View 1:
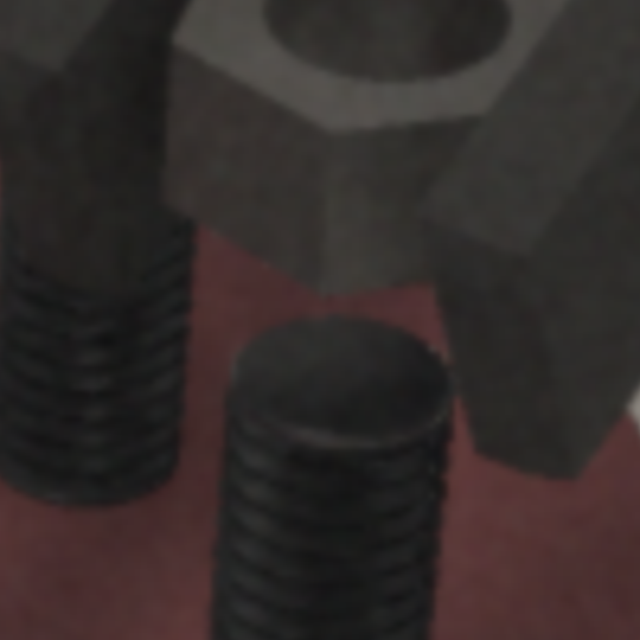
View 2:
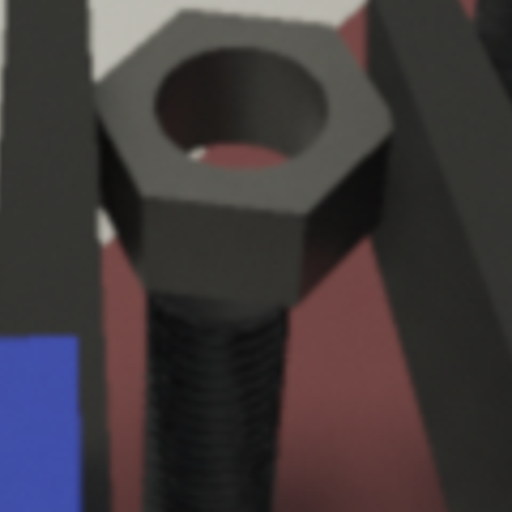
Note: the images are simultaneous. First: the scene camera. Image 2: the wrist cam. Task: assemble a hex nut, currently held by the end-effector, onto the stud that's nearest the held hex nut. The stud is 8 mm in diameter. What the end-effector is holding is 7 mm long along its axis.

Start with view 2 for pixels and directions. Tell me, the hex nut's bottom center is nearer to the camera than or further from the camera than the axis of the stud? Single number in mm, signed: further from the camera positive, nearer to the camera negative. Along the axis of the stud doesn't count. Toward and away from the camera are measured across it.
-1.7

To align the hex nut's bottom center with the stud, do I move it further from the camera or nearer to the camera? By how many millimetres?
Further, 1.7 mm

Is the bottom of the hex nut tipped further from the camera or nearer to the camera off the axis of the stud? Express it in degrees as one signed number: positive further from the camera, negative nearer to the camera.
-1

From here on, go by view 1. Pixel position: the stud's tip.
[342, 374]

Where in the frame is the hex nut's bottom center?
[374, 182]

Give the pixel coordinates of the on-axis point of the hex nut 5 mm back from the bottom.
[383, 59]

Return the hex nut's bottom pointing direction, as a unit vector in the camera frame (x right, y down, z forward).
[0.05, 0.76, 0.64]

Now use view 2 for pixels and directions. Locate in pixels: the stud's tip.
[220, 265]

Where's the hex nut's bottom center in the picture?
[236, 204]

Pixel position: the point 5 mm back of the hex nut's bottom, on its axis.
[240, 133]

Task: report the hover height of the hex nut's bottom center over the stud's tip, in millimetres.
6.7 mm

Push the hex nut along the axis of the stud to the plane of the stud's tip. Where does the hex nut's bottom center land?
[231, 291]

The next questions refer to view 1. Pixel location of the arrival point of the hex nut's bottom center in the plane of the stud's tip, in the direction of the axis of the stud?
[359, 346]
